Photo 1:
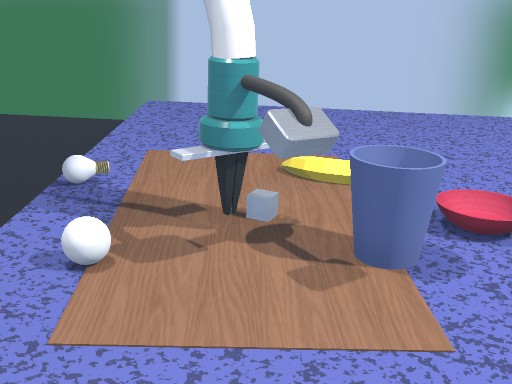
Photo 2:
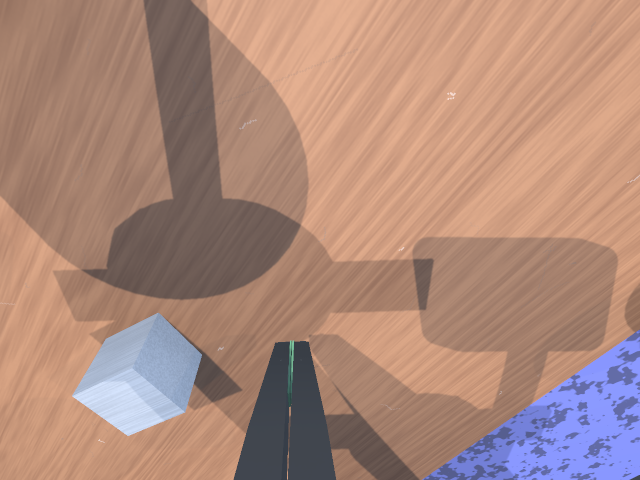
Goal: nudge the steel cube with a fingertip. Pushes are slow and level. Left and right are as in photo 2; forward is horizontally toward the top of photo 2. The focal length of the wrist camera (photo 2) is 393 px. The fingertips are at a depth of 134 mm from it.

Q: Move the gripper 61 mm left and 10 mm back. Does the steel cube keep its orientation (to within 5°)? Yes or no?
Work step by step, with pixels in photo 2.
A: The push goes from (292, 347) to (119, 371).
In photo 2, it goes mostly left.
The center of mass is at (143, 373). Projected to the push's height, it's at (138, 385).
The push's line passes above the center of mass.
Pushing left, above the center of mass, turns it counterclockwise.
Answer: No
